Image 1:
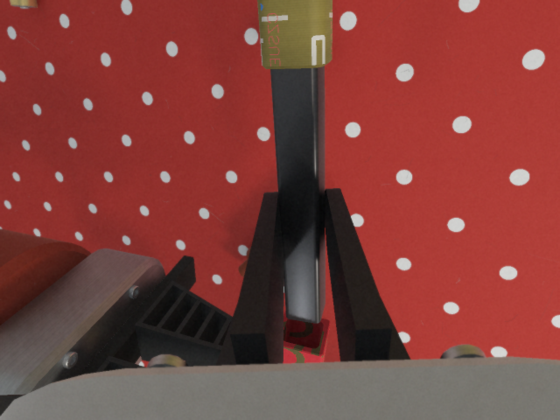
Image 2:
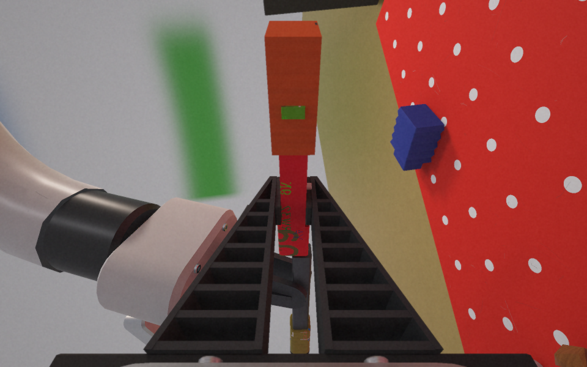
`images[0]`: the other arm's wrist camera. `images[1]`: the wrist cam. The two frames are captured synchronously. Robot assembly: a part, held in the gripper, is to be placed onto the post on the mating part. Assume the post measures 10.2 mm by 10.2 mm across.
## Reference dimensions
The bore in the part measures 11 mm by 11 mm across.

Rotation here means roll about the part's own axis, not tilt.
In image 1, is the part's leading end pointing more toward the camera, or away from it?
toward
